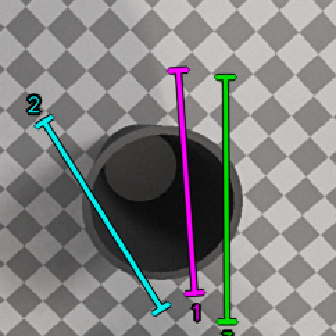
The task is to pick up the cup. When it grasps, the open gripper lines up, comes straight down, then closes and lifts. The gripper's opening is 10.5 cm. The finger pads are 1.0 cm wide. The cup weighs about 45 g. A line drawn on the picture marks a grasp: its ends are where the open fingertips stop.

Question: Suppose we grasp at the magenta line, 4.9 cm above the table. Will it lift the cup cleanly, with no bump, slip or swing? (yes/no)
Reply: yes
